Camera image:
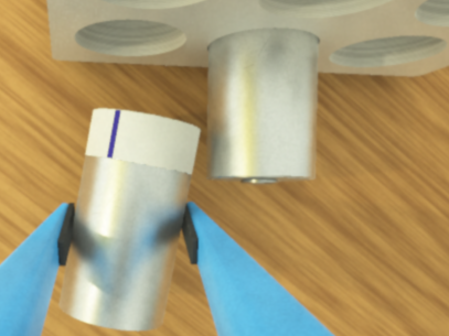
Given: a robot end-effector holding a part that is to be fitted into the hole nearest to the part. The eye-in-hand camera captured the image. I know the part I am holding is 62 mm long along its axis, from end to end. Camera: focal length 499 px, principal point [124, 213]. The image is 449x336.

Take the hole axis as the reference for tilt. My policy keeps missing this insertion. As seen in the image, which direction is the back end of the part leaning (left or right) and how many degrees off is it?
Left, 10 degrees
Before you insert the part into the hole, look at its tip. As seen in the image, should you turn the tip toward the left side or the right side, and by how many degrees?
The left side, 10 degrees
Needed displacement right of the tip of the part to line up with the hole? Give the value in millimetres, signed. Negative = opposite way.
-5.4
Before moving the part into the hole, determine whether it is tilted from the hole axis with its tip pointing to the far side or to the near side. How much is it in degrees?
Near side, 3 degrees
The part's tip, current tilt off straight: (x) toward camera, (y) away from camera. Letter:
x
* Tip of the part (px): [146, 119]
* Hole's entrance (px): [130, 39]
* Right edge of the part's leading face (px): [200, 129]
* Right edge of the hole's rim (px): [185, 40]
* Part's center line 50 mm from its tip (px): [117, 279]
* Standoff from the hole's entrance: 24.2 mm
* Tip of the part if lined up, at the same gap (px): [129, 119]
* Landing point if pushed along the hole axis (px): [147, 40]
